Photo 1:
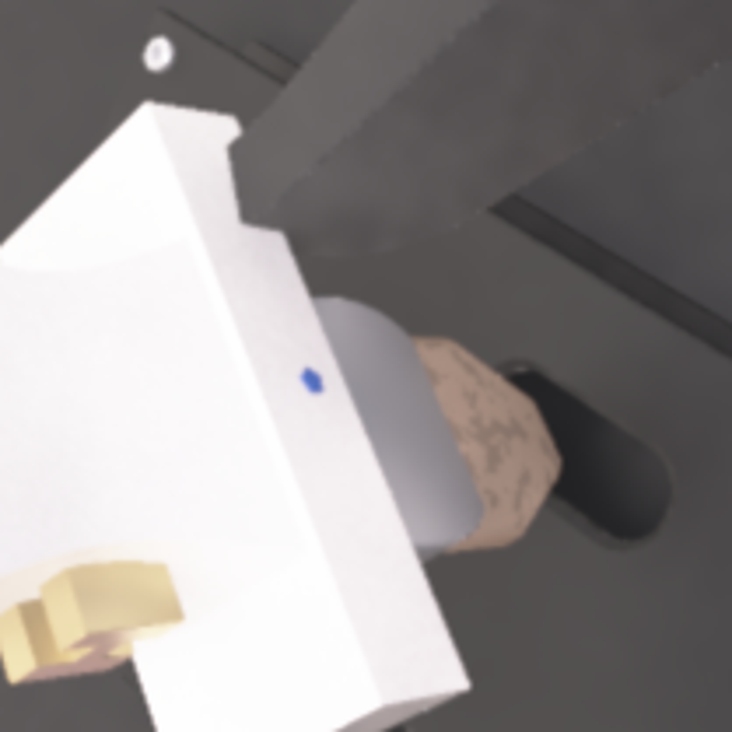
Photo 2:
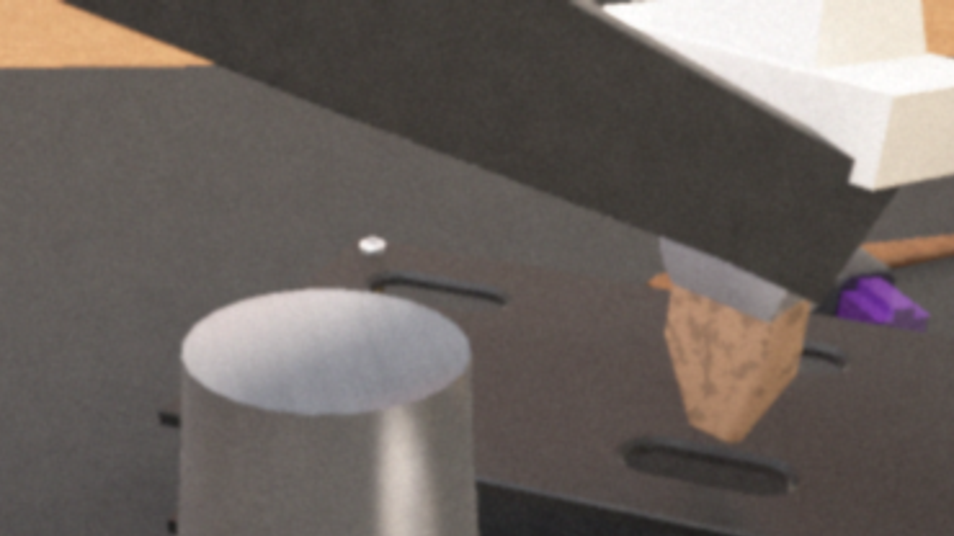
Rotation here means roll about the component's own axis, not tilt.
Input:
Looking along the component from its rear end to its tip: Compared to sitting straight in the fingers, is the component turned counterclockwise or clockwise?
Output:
Counterclockwise
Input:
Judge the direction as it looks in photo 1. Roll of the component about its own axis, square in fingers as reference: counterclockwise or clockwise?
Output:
Counterclockwise
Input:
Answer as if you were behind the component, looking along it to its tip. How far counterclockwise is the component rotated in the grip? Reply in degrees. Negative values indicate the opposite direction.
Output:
27
